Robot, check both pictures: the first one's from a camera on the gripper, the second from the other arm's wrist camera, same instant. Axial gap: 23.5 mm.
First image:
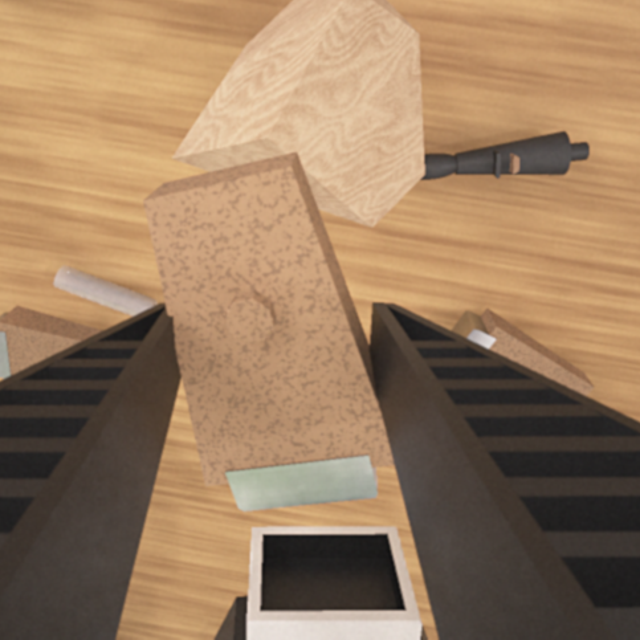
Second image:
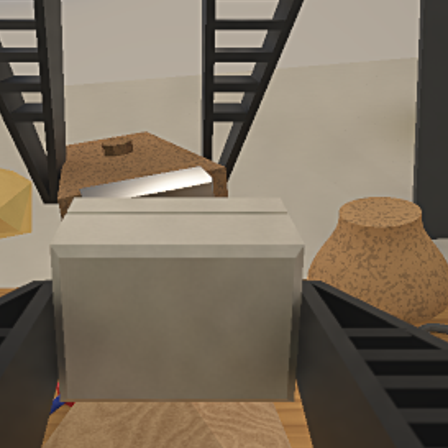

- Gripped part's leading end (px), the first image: (310, 473)
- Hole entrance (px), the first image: (328, 569)
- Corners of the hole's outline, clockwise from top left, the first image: (262, 533), (388, 533), (406, 610), (259, 611)
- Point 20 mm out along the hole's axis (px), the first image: (332, 493)
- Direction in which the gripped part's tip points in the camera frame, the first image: [0.25, 0.89, 0.39]
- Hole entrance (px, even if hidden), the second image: (177, 265)
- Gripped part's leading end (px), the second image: (156, 230)
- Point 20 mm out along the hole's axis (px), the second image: (177, 227)
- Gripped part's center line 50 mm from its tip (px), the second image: (115, 166)
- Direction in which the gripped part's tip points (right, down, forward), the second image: [0.25, 0.36, -0.90]
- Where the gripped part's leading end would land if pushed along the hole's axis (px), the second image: (152, 274)
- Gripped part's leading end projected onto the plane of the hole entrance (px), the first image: (308, 562)

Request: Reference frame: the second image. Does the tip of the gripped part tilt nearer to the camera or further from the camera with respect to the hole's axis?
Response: Further

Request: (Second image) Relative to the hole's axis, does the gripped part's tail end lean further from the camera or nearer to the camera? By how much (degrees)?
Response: Nearer, 2°

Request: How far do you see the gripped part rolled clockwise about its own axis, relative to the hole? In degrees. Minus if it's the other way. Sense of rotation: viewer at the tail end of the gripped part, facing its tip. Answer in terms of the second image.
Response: 7

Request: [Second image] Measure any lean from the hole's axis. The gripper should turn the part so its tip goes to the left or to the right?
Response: So the tip goes to the left.

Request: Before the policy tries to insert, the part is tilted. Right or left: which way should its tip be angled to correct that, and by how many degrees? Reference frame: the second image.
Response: Left, 14 degrees

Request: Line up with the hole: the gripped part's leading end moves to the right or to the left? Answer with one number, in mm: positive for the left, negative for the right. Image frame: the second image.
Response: -4

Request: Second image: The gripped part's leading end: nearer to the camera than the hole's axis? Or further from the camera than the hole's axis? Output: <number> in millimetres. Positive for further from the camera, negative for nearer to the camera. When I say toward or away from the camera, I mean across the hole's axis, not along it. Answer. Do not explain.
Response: 2

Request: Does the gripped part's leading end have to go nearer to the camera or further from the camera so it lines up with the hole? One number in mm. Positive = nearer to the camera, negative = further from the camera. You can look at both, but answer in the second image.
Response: 2

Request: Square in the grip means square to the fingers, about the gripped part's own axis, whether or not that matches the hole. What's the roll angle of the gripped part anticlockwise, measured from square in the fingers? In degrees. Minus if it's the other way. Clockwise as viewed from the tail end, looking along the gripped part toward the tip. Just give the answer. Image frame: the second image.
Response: -7

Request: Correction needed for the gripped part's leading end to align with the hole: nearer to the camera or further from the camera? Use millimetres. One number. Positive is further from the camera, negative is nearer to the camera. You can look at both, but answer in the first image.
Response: -1

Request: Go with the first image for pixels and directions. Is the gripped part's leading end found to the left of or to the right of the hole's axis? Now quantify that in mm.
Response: Left, 4 mm

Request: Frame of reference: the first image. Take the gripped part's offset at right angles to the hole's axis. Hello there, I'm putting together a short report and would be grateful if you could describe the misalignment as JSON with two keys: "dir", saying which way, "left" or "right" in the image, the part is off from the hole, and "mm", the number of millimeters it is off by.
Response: {"dir": "left", "mm": 4}
